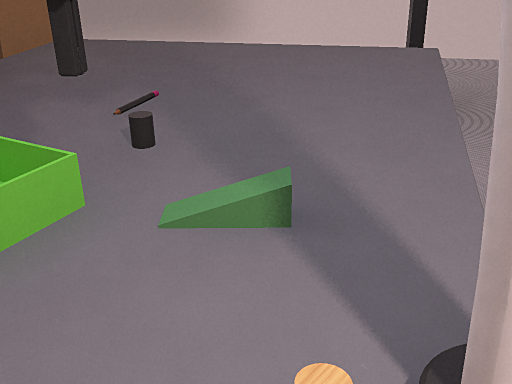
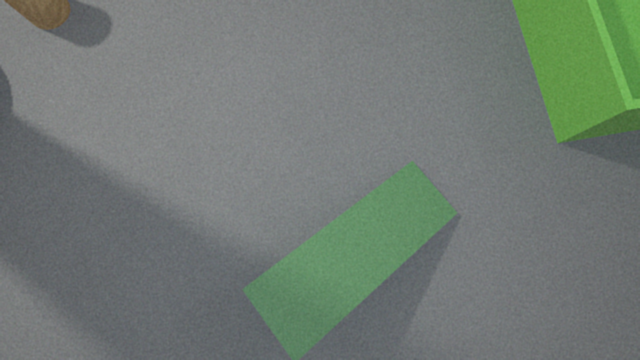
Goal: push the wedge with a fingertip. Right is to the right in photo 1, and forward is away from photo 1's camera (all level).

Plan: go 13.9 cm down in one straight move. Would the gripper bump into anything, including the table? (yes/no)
yes
